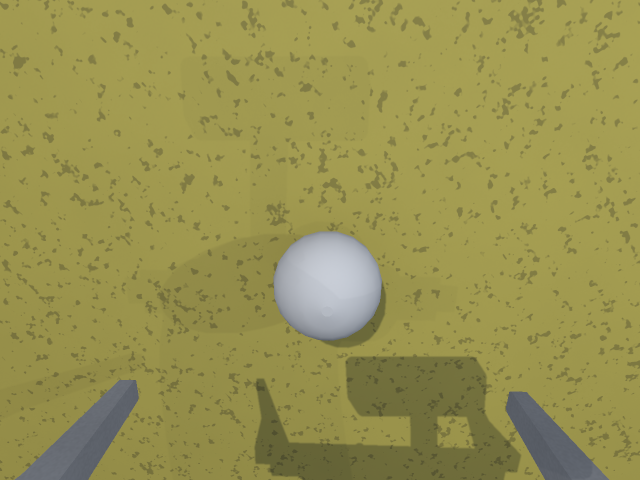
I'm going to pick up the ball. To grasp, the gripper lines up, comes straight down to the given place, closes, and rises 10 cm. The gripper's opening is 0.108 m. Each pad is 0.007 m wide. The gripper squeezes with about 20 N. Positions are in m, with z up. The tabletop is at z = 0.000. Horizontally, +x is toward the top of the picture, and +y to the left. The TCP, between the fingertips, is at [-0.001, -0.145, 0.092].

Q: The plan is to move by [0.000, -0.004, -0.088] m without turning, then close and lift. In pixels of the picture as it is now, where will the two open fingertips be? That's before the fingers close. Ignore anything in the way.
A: [227, 270] and [439, 276]

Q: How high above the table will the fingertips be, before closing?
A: 0.004 m

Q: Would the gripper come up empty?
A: No.
